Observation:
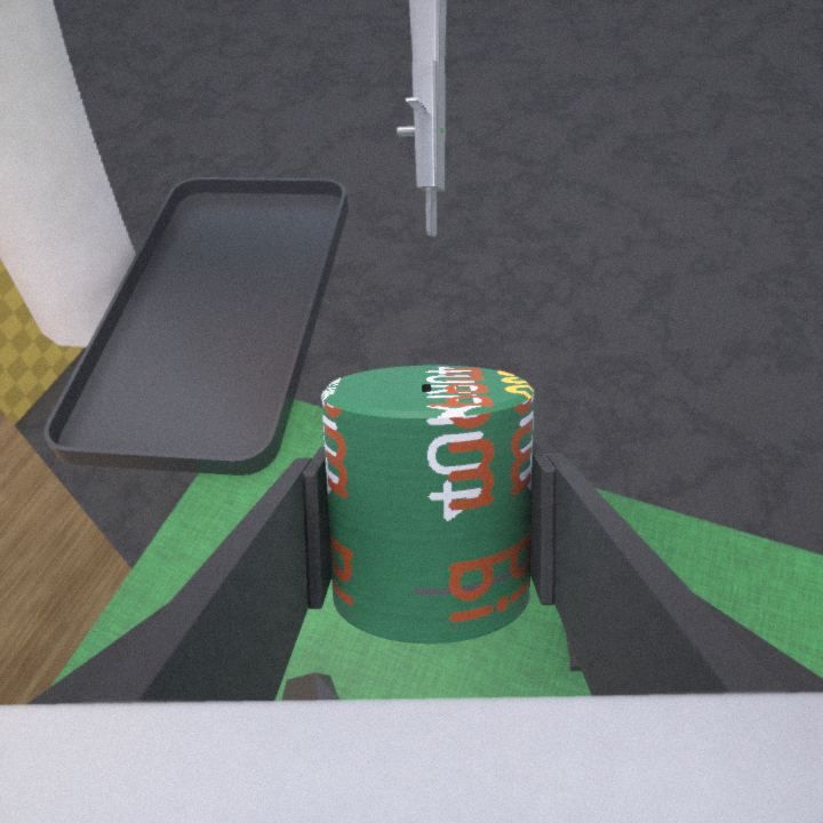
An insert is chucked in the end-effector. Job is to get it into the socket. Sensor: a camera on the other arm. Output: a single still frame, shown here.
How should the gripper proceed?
Swing the insert's rear end 5° to the near side, pivoting on its leading end. Turn it 11° counterclockwise, as seen from its rear end. Shift the insert 1.1 mm left and 0.6 mm to the far side. Then slide it straight in.
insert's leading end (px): (431, 235)
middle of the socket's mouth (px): (426, 388)
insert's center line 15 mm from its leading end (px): (429, 116)
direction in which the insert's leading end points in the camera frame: [0.02, 0.99, 0.17]
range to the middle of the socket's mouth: 10.6 cm
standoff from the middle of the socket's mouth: 20.8 mm
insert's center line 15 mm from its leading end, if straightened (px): (429, 114)
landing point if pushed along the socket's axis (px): (434, 388)
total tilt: 5°
